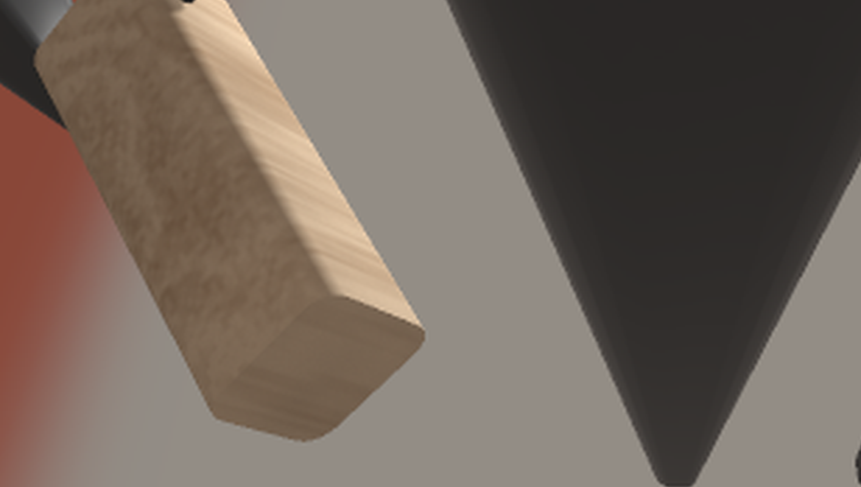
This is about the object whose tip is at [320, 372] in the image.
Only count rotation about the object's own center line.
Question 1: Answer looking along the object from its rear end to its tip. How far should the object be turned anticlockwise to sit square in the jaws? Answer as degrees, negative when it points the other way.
-18

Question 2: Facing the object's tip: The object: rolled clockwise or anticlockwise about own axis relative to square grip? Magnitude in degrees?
clockwise, 18°

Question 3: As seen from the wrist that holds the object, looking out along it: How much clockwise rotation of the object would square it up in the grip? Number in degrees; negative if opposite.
18

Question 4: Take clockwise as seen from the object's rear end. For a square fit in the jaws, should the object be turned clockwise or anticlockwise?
clockwise

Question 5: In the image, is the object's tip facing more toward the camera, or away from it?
toward
